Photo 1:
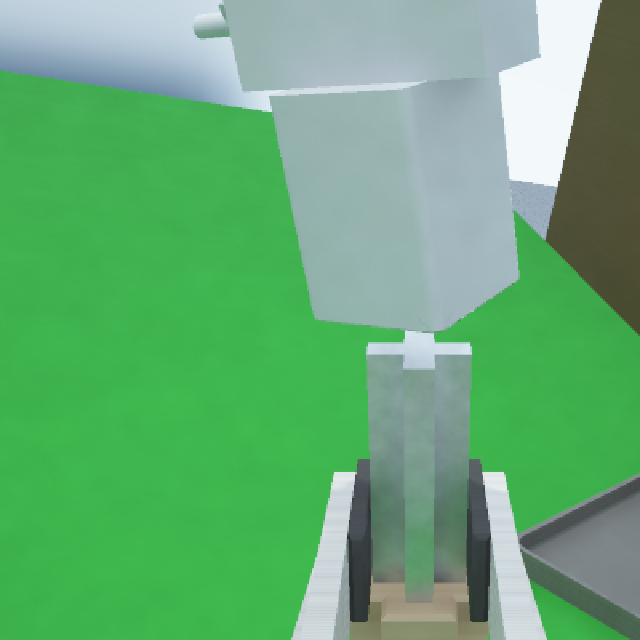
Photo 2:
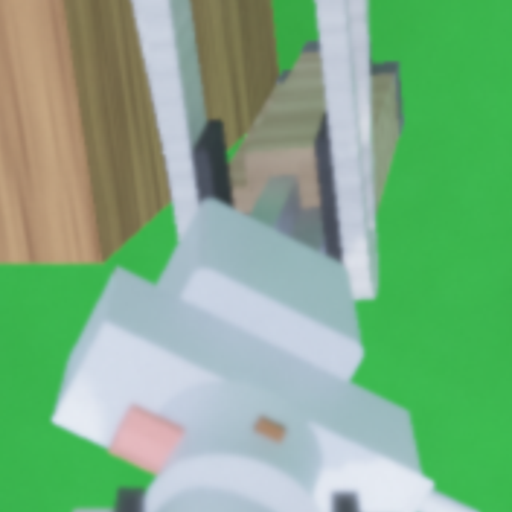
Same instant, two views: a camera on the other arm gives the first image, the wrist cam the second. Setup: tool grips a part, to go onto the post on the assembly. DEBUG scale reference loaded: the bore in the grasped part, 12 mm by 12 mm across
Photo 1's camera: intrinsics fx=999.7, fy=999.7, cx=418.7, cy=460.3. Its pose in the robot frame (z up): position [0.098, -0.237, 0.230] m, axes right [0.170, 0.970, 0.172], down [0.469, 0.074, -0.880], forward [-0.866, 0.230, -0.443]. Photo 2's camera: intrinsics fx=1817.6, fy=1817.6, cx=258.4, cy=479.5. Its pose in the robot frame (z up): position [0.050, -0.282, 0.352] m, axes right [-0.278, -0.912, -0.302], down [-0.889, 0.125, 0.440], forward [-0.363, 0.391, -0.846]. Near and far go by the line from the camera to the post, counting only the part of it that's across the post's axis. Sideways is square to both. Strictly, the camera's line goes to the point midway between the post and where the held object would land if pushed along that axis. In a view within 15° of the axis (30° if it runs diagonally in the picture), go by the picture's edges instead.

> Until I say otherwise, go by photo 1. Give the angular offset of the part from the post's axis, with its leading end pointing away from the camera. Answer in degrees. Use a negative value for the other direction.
-1

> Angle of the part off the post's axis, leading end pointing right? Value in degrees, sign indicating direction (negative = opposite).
8

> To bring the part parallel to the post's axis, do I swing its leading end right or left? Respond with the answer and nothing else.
left

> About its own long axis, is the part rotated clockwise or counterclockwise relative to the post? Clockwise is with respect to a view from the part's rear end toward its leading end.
clockwise

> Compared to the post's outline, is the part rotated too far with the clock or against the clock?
with

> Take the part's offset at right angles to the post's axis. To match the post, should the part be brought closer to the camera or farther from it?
Farther

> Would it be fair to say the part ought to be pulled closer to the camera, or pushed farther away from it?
pushed
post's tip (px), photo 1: x=419, y=348
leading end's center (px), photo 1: x=417, y=299
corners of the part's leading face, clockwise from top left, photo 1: x=309, y=321, x=399, y=270, x=524, y=278, x=440, y=335
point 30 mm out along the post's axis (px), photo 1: x=419, y=45
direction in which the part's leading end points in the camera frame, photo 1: [0.14, 0.87, 0.46]
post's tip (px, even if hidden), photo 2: x=252, y=307
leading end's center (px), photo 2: x=241, y=303
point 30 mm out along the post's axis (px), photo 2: x=201, y=423
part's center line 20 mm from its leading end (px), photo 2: x=239, y=378
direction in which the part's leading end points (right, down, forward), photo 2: [0.00, -0.41, 0.91]
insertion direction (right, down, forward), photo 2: [0.14, -0.41, 0.90]
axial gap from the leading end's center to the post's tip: 6.3 mm
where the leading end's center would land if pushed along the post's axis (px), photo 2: x=250, y=282
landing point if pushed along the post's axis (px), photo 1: x=417, y=357

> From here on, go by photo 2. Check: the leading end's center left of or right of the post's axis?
left

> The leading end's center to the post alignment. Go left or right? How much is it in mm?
1.1 mm right
